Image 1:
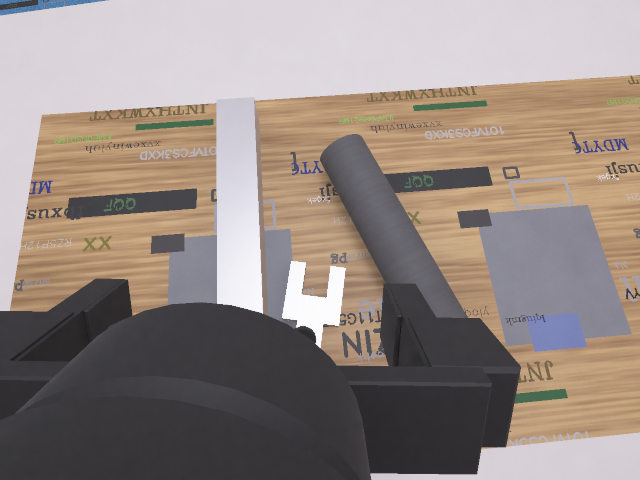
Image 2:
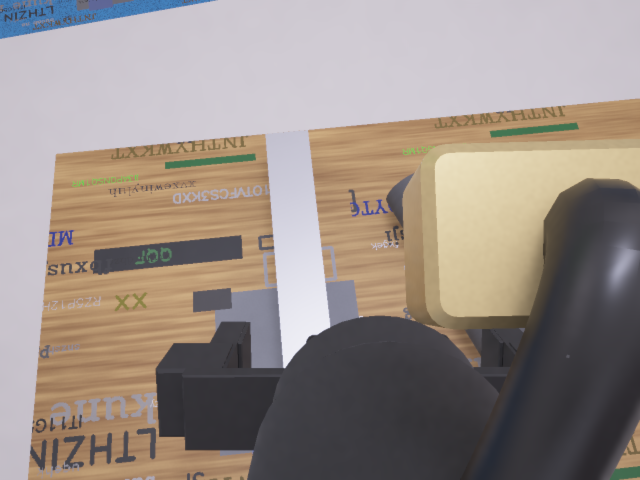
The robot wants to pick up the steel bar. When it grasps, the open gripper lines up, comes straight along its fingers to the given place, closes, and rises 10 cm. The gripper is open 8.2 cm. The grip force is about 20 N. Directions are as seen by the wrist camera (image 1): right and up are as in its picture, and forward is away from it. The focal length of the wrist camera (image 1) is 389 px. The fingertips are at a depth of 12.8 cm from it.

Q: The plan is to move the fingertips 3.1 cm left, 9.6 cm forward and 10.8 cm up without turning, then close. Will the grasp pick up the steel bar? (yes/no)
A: no

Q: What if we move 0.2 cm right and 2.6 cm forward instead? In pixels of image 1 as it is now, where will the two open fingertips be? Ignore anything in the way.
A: (170, 295) and (377, 298)

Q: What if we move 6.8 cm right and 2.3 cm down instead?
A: (337, 375) and (586, 378)

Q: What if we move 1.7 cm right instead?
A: (182, 306) and (431, 310)

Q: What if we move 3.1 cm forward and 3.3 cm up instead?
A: (168, 212) and (369, 216)
